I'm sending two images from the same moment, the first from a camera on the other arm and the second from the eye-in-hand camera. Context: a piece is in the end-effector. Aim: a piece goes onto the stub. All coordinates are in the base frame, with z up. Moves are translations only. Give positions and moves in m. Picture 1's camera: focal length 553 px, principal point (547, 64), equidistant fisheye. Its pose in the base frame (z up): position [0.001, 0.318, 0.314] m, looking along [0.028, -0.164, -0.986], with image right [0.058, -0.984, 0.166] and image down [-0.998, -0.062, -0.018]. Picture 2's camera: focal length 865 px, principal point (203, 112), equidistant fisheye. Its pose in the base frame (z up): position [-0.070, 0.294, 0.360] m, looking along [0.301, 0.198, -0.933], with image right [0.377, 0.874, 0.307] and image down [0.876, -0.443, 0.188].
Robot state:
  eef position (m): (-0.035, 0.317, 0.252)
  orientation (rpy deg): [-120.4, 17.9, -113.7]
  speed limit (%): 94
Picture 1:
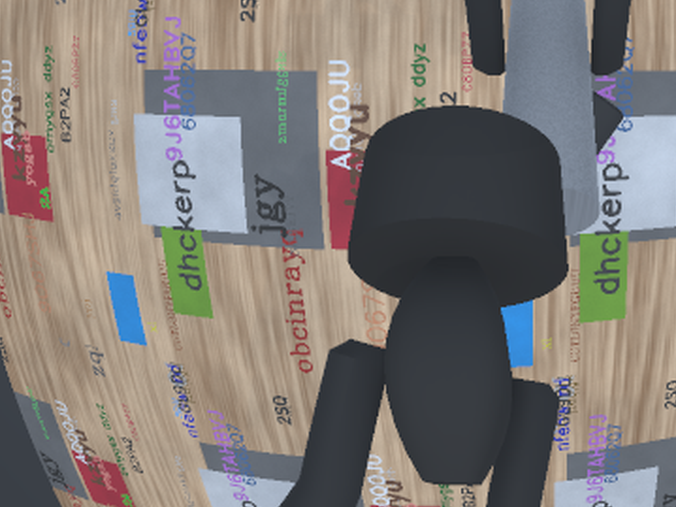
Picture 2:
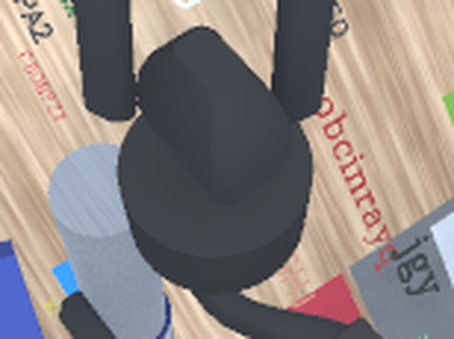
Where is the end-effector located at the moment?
(-0.035, 0.317, 0.252)
